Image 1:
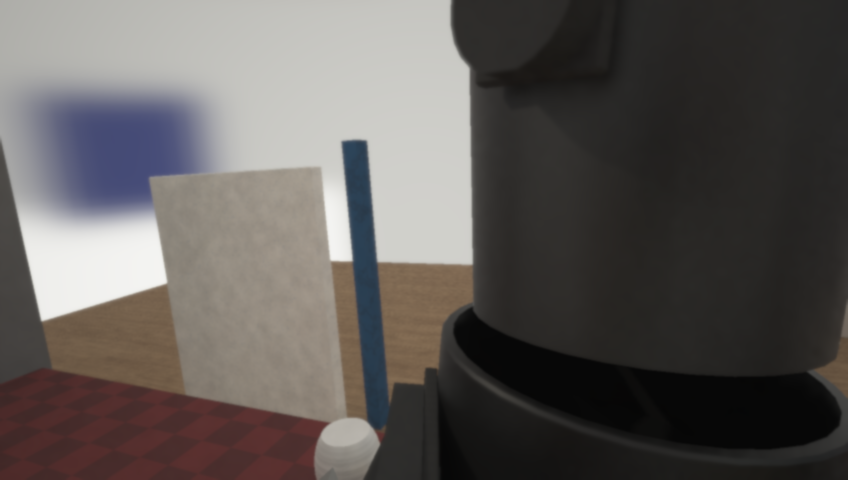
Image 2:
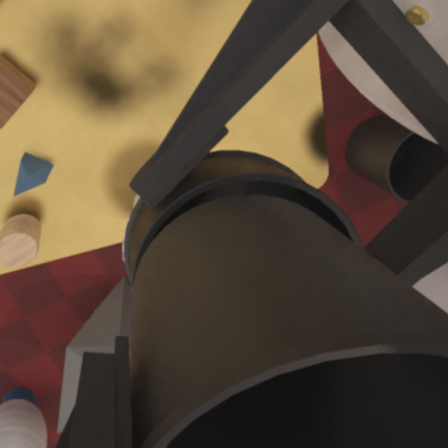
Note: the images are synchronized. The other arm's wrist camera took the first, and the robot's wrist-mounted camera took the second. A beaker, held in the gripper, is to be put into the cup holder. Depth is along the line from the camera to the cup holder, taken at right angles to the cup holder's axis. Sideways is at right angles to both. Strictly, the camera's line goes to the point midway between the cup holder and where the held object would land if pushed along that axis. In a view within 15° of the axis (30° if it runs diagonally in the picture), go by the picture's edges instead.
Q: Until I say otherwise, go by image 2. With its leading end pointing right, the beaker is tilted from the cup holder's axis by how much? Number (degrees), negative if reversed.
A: 2.8

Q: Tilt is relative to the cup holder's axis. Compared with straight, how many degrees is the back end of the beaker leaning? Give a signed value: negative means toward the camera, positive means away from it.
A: +3.9°

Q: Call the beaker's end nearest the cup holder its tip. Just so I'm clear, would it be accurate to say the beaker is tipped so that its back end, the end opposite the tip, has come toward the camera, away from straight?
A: No
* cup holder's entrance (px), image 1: [617, 344]
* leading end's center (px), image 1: [628, 313]
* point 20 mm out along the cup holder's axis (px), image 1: [636, 222]
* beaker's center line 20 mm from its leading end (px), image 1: [636, 190]
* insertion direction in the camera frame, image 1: [-0.07, 0.98, 0.17]
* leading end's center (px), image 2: [240, 296]
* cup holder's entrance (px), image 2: [247, 287]
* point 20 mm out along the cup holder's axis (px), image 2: [274, 329]
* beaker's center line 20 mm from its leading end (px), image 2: [266, 351]
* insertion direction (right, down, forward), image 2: [0.03, -0.25, 0.97]
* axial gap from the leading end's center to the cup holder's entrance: 5 mm
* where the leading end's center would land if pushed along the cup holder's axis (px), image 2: [235, 287]
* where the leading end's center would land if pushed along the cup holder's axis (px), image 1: [623, 340]

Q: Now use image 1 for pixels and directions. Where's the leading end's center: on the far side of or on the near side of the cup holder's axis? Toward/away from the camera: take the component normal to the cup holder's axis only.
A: far side

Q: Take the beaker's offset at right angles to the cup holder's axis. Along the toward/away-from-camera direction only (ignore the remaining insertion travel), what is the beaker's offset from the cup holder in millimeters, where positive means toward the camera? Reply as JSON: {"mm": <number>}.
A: {"mm": -3}
